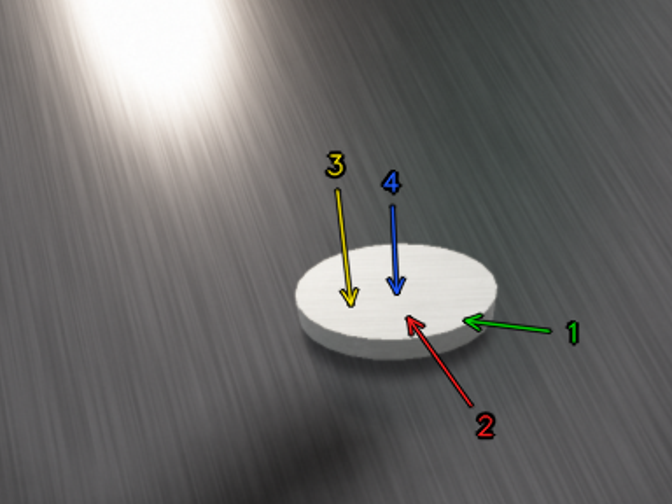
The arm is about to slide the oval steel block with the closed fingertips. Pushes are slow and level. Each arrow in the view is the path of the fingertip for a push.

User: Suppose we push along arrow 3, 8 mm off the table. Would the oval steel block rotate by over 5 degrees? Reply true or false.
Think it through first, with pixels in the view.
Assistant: The push goes from (337, 190) to (350, 304).
In the view, it goes mostly down.
The center of mass is at (396, 301).
The push's line passes left of the center of mass.
Pushing down, left of the center of mass, turns it counterclockwise.
Answer: true
